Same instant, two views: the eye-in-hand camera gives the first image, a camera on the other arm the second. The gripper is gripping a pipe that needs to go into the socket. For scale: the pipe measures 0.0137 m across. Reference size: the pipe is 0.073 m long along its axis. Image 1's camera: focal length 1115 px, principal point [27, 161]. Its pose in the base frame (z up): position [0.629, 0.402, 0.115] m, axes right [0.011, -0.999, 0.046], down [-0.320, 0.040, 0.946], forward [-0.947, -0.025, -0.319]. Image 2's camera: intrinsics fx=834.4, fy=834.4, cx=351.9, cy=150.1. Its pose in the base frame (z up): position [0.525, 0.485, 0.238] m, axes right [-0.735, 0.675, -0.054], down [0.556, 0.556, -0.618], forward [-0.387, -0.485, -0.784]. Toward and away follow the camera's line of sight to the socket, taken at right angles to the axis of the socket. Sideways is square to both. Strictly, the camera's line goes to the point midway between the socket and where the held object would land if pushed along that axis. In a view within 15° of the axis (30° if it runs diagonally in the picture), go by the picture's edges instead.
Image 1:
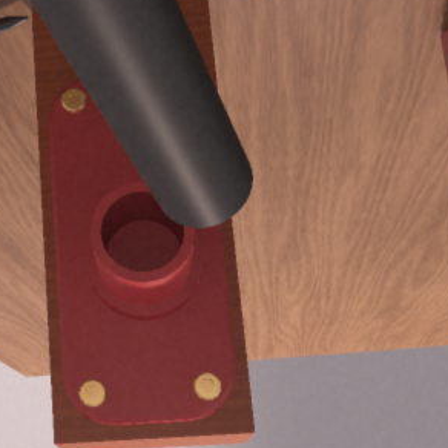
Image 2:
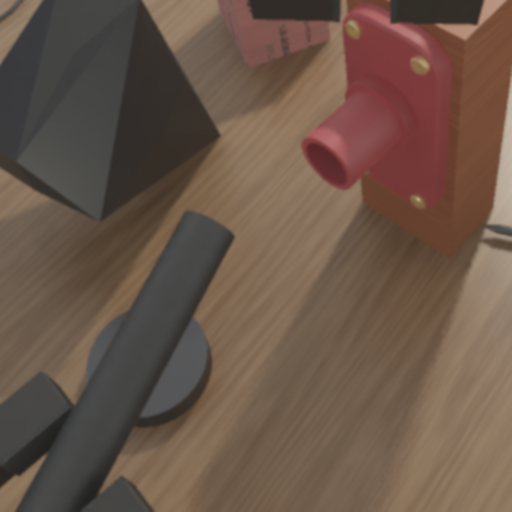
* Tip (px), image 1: [203, 182]
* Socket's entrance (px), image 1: [142, 231]
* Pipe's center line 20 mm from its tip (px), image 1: [165, 111]
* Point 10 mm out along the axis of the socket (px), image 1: [141, 215]
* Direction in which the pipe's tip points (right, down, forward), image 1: [0.37, 0.46, 0.81]
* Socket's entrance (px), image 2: [326, 164]
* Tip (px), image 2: [209, 225]
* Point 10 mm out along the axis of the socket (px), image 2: [300, 189]
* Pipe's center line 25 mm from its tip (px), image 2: [158, 318]
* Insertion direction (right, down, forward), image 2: [0.64, -0.62, 0.45]
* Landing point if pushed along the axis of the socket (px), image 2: [299, 142]
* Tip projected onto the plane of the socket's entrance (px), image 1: [197, 240]
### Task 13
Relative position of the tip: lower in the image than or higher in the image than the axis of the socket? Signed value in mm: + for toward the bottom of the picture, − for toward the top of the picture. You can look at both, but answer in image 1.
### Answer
+2
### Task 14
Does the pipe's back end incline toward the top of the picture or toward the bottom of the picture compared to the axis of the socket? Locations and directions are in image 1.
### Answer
Up
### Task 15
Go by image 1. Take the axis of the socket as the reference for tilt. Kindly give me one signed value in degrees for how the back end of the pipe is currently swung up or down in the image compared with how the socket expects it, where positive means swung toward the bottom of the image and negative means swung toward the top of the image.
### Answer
-10°
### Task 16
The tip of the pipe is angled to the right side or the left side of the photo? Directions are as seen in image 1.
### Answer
It is angled to the right side.
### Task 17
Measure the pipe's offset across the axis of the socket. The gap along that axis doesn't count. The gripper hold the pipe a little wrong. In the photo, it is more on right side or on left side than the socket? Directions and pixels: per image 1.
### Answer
Right side
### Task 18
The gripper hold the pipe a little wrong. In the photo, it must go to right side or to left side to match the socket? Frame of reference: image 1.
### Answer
Left side
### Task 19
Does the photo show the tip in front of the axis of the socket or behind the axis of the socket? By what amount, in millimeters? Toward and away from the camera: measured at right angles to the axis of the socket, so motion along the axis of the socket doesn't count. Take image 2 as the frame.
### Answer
Behind, 3 mm
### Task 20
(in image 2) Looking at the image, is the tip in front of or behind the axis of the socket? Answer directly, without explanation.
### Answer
Behind
